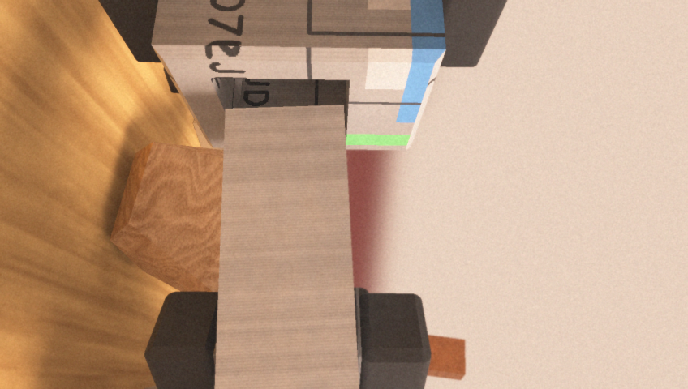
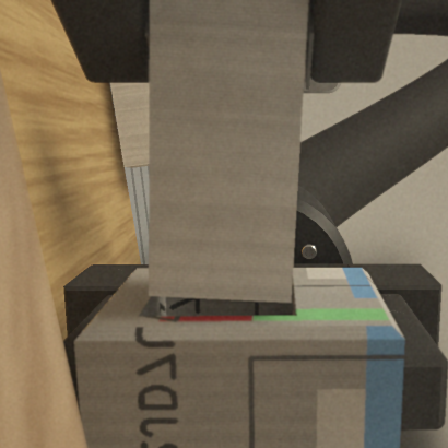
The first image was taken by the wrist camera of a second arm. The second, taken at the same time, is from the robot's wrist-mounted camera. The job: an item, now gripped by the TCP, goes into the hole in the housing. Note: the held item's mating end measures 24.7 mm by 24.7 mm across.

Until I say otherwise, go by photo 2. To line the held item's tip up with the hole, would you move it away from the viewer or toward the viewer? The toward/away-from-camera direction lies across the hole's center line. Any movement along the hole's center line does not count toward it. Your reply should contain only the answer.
away

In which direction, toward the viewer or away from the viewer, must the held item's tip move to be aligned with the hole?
away

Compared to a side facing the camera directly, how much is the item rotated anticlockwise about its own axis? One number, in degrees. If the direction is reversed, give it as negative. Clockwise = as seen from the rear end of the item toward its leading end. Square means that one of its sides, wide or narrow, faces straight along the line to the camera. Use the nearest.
-3.7

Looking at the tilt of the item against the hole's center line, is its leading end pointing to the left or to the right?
left

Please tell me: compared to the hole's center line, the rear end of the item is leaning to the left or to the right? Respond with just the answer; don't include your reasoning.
right

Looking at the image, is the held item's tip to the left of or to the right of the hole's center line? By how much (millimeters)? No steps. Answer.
0.3 mm right
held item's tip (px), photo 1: (289, 133)
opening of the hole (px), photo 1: (286, 113)
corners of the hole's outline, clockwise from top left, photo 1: (210, 77), (349, 79), (346, 140), (236, 139)
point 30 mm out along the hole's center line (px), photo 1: (280, 240)
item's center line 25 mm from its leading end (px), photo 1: (291, 237)
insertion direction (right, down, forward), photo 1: [0.00, -0.94, 0.33]
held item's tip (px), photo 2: (225, 280)
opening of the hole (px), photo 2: (223, 293)
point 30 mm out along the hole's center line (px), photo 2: (220, 140)
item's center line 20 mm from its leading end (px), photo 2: (228, 176)
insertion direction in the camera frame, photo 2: [0.00, 0.97, 0.24]
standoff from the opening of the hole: 3.6 mm
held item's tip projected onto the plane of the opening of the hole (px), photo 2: (225, 298)
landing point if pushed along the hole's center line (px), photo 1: (290, 119)
